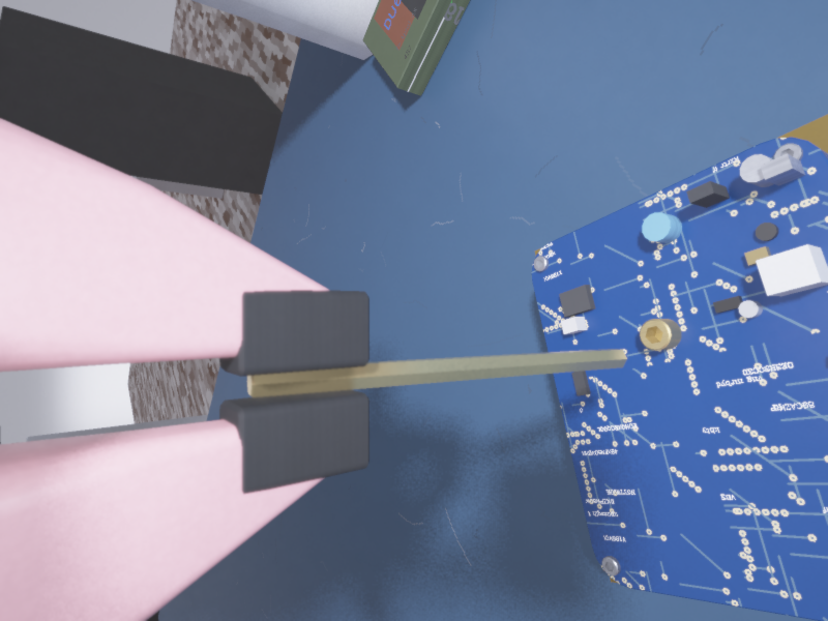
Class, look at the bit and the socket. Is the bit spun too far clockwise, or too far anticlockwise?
clockwise

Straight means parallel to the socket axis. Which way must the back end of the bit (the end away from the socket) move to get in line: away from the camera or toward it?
Toward it

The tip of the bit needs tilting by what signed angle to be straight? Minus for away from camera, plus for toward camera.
-9°

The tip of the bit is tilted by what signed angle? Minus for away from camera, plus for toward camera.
+9°

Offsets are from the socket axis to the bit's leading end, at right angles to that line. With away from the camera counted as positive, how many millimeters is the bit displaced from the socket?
-8 mm

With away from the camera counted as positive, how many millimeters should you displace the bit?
8 mm

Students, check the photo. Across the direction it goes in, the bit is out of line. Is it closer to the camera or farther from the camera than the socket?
Closer

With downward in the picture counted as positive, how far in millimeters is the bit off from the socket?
+4 mm

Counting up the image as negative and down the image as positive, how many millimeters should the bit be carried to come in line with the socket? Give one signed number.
-4 mm

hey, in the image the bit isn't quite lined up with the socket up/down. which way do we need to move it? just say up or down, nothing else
up
